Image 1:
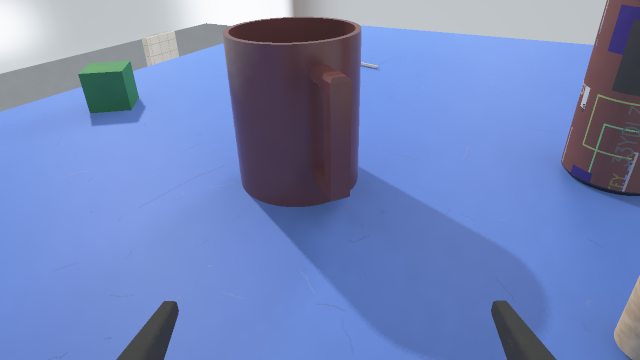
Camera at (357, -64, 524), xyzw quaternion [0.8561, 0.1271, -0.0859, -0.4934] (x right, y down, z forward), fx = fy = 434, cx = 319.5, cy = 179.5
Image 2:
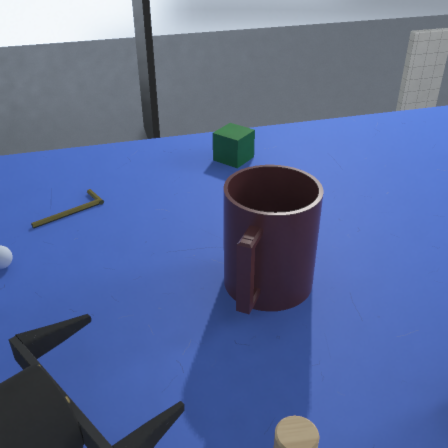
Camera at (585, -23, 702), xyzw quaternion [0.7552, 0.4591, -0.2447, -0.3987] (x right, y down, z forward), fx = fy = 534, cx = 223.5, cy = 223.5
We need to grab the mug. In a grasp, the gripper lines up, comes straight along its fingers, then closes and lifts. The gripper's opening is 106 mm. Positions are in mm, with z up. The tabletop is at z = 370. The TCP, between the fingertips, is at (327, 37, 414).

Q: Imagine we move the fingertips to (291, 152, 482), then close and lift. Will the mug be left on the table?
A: Yes.

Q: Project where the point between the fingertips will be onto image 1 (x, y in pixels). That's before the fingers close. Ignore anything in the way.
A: (327, 27)

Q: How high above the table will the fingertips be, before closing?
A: 112 mm
